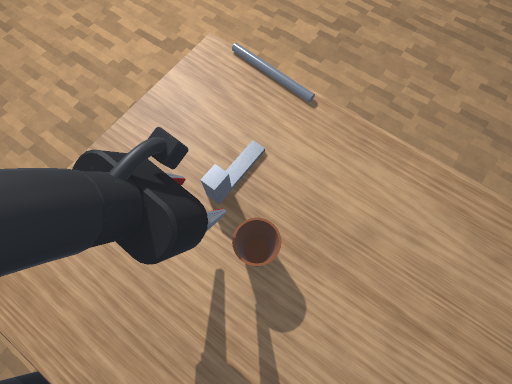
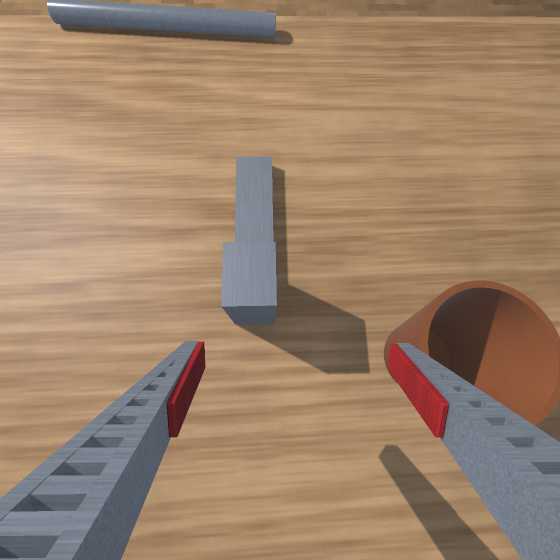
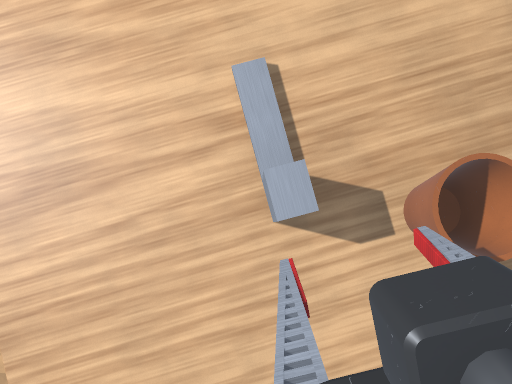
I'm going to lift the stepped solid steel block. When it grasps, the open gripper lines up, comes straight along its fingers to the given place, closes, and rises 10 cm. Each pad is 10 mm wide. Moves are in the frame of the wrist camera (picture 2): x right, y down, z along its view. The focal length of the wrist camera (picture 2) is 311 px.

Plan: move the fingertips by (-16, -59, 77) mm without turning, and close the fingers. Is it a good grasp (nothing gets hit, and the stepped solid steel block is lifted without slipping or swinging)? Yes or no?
No

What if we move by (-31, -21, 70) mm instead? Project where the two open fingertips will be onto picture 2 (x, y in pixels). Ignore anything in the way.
(180, 288) and (293, 290)

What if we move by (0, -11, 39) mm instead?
(224, 311) and (360, 313)

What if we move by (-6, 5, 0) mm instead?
(187, 369) and (371, 371)

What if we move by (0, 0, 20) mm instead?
(216, 342) and (372, 344)

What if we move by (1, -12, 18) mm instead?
(216, 315) and (375, 317)

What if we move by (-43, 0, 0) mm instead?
(82, 354) and (268, 356)

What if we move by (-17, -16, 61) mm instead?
(201, 299) and (320, 300)
